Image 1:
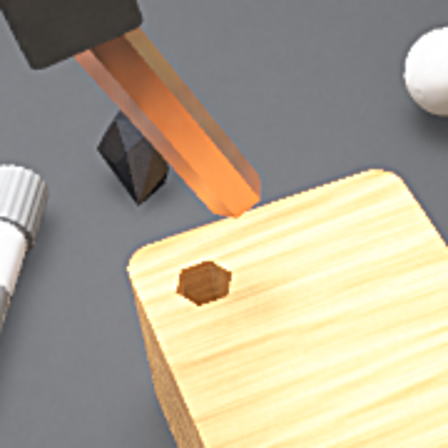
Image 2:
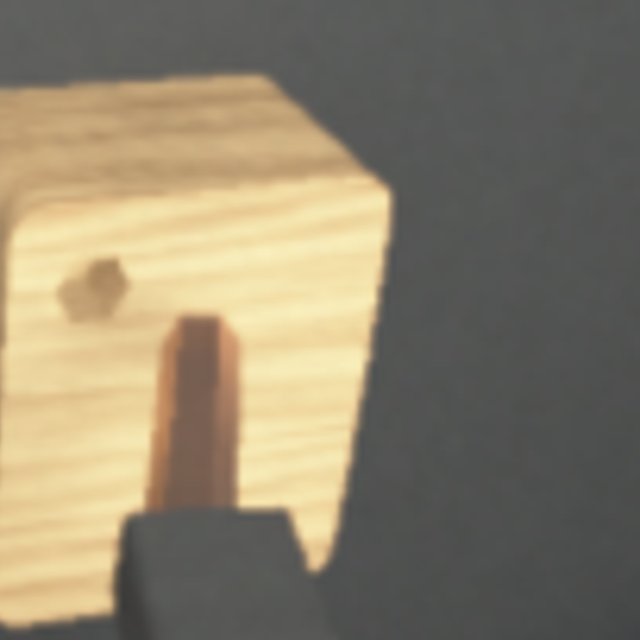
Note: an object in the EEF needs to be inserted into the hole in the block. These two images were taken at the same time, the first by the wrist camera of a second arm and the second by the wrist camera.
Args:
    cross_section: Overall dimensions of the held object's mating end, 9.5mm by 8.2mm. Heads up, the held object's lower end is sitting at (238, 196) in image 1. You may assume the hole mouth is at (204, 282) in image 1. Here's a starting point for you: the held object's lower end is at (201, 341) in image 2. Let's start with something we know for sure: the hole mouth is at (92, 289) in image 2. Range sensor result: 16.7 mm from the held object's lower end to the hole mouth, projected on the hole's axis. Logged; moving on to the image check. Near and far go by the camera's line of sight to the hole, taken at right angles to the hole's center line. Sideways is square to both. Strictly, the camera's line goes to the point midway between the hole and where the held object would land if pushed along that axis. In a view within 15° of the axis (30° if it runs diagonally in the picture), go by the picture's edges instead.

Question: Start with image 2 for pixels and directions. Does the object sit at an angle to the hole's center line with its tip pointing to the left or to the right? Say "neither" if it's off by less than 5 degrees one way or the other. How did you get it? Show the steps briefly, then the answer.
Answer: Tip at (201, 341)
30 mm back along its center line: (192, 488)
If it were straight, that would be at (305, 486)
The difference has a component of 94.7 px to the left
At about 9.88 px/mm, that's 94.7 / 9.88 = 9.6 mm
Its back end leans asin(9.6 / 30) = 19° that way, so its tip points to the right
So: right

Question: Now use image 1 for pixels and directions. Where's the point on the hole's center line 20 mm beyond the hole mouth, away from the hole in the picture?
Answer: (191, 202)

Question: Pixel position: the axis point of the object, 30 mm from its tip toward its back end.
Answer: (146, 89)

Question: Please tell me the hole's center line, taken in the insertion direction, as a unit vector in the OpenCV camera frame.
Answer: [0.04, 0.65, 0.76]

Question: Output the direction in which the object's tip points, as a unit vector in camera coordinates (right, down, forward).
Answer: [0.40, 0.48, 0.78]

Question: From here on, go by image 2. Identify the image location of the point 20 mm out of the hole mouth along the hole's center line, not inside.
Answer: (146, 371)

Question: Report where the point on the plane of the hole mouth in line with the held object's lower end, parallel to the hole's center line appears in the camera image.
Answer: (153, 275)

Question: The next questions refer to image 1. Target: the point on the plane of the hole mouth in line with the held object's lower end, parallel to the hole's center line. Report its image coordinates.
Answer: (245, 262)
